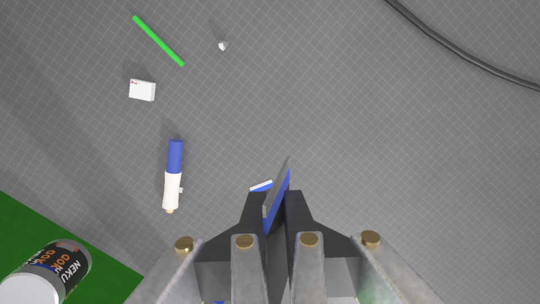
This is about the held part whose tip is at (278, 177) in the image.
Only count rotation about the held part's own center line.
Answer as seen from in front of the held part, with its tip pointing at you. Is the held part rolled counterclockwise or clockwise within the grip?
Clockwise

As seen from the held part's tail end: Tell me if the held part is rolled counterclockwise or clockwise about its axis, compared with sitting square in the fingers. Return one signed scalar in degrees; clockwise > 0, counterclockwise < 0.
-16.6

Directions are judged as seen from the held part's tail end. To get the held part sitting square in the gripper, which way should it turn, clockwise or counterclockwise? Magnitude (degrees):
Clockwise, 16.6°

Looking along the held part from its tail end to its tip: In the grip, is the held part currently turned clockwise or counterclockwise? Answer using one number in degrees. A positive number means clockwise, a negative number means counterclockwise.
-16.6
